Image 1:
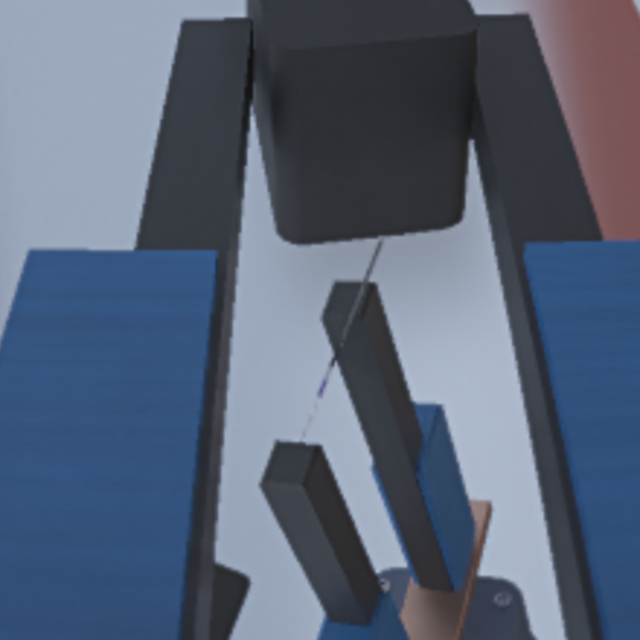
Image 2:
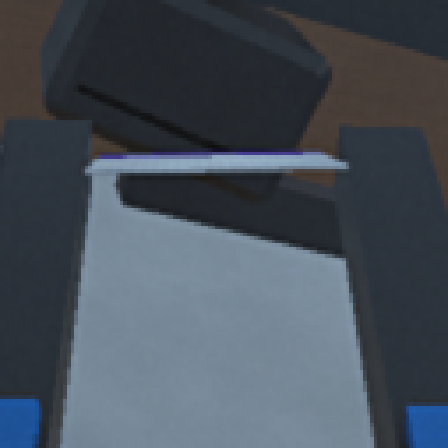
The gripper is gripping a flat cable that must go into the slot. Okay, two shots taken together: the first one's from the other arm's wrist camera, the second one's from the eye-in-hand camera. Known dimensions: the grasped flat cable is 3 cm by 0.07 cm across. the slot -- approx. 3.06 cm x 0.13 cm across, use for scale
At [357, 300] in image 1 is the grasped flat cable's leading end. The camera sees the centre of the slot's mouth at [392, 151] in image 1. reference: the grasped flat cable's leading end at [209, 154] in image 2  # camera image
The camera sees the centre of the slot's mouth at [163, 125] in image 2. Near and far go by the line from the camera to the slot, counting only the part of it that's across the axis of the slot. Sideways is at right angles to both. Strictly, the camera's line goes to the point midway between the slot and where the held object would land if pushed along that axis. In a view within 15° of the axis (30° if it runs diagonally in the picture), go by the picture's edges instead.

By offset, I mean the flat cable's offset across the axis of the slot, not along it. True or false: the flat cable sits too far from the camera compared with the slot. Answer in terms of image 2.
False
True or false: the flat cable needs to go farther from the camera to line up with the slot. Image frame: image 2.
True
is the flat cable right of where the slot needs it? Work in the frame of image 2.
yes
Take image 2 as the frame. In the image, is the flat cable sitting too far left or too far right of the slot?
Right
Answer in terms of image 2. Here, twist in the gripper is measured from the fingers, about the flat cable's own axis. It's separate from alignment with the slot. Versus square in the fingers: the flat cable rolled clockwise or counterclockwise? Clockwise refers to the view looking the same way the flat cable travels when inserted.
Counterclockwise
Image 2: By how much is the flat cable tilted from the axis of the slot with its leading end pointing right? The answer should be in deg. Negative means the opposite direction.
1
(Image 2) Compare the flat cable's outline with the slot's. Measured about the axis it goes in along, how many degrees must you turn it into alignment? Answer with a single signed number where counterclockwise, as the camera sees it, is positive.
-26 degrees
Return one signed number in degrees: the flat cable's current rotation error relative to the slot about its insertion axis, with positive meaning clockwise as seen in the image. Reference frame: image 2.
-26
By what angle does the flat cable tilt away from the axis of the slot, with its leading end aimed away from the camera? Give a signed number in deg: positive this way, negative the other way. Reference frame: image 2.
16
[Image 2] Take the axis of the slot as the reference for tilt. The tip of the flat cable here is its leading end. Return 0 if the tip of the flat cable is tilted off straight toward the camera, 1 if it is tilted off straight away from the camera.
1
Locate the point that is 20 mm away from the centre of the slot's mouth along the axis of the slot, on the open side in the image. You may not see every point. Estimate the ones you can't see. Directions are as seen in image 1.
[389, 245]
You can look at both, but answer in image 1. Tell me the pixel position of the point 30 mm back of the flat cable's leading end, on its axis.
[322, 388]
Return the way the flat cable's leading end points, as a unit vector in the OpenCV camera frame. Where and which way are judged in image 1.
[0.20, -0.72, -0.67]
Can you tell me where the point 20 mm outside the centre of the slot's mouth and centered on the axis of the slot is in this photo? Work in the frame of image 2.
[177, 162]
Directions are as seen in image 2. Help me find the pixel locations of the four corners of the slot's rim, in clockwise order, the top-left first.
[79, 84], [248, 158], [245, 166], [76, 91]
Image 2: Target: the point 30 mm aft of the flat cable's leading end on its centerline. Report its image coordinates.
[214, 165]
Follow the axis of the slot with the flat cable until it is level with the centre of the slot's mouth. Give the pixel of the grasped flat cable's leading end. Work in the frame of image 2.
[183, 98]
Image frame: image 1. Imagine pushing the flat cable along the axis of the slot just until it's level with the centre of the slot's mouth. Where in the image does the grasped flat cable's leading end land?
[359, 158]
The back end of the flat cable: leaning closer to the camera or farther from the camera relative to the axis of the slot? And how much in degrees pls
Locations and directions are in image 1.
Farther, 10°
